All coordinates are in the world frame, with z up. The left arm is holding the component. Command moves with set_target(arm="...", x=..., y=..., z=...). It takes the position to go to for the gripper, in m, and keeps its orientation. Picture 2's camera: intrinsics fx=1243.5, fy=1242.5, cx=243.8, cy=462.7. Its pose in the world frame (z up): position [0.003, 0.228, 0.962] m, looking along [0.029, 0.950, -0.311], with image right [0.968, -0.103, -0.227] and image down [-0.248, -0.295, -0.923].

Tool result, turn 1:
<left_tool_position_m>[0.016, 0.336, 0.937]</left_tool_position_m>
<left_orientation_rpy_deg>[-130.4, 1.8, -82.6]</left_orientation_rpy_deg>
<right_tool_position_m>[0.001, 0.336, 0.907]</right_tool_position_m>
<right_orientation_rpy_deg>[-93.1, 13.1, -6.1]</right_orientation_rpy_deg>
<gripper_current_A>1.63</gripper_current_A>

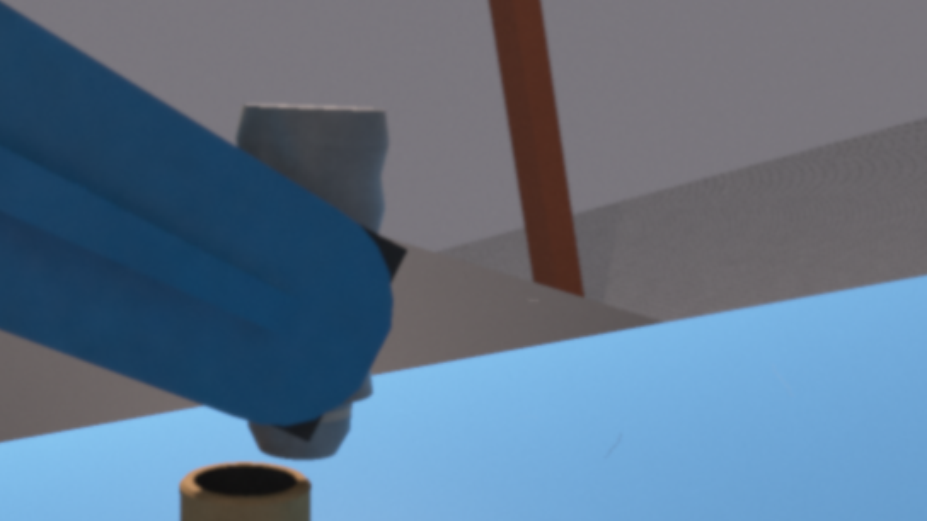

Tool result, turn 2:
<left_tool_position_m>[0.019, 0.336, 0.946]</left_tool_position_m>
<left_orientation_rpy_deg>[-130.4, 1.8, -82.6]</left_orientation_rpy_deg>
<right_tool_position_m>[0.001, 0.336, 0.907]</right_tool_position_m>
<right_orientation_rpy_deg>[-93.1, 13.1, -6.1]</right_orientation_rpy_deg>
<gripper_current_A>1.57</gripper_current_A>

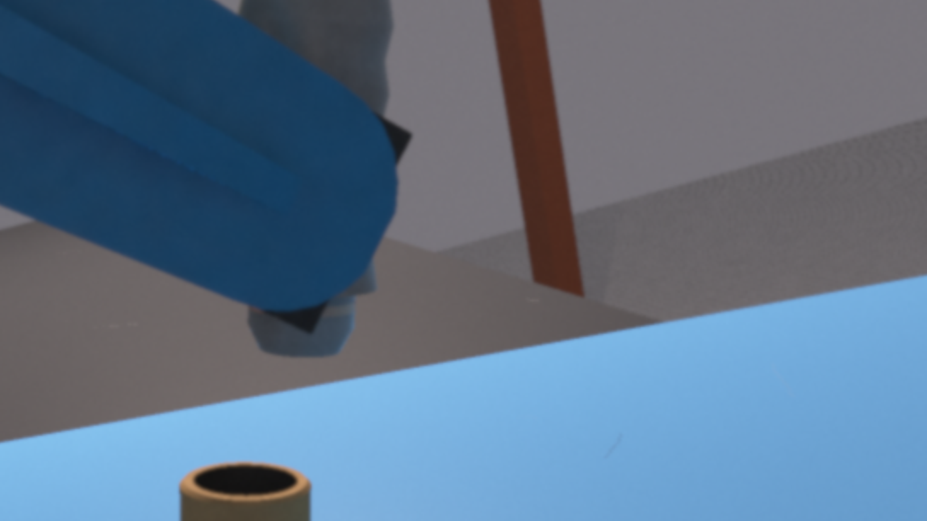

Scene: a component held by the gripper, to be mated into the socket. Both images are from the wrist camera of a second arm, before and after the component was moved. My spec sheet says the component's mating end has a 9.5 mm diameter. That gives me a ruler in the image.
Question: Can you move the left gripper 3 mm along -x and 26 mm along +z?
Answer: set_target(arm="left", x=0.016, y=0.336, z=0.972)
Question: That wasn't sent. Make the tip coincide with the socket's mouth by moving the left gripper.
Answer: set_target(arm="left", x=0.012, y=0.336, z=0.935)
